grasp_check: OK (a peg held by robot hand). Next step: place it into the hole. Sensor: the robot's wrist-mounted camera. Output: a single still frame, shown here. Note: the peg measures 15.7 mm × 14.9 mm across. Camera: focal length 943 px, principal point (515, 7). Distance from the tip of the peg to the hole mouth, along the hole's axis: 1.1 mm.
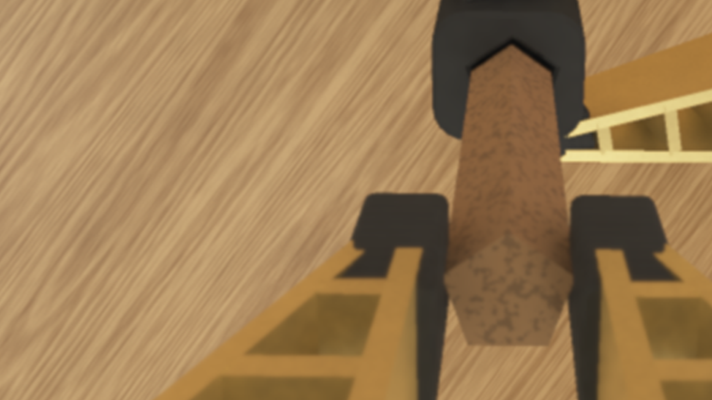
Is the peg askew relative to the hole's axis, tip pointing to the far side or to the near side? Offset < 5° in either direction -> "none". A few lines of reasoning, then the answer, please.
If it were straight, the peg would be seen about 25° from end-on
It's seen about 18° from end-on
Its back end leans 25 - 18 = 7° to the near side, so its tip points to the far side
Answer: Far side
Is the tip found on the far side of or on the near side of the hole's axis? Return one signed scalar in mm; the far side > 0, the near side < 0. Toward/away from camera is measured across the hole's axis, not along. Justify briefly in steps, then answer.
Tip at (511, 84), hole at (512, 80)
Gap along the axis ≈ 1.1 mm
Pushed straight in, it lands at (511, 82)
Its miss has a component of 1.4 px to the far side
Scale that way ≈ 4.5 px/mm
Offset = 1.4 / 4.5 = 0.3 mm
Answer: 0.3
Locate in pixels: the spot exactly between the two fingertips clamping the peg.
(509, 252)
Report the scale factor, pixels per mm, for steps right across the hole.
5.0
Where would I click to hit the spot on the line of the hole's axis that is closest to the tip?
(512, 83)
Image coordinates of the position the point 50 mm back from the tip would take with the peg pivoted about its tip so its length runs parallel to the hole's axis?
(509, 227)
